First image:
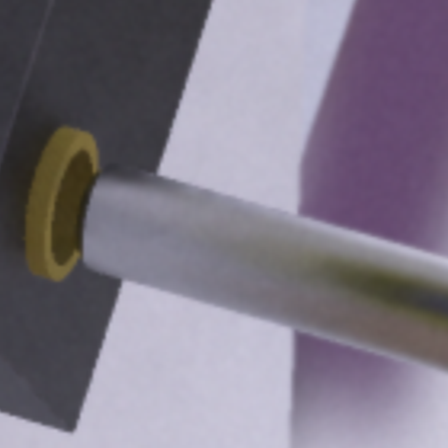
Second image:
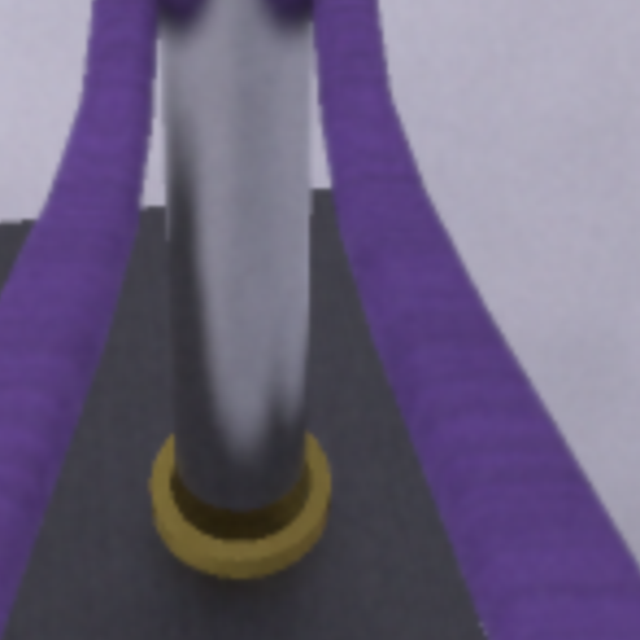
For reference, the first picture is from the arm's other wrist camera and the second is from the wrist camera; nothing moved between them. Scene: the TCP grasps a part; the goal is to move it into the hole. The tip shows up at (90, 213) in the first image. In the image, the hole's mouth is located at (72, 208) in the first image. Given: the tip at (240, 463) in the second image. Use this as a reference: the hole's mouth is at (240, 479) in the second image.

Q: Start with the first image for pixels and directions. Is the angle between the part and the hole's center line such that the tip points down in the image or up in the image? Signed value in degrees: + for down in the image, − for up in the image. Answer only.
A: 0
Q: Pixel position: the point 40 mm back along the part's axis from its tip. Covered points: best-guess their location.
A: (401, 303)
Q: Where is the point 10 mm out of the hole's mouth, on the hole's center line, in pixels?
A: (149, 230)
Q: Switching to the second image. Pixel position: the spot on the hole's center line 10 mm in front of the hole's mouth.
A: (240, 408)
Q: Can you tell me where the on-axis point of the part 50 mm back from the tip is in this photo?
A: (236, 55)
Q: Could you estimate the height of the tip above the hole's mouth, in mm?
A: 2.3 mm
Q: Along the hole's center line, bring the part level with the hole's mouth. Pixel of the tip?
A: (240, 479)
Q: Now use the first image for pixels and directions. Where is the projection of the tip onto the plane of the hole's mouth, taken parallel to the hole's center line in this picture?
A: (72, 208)
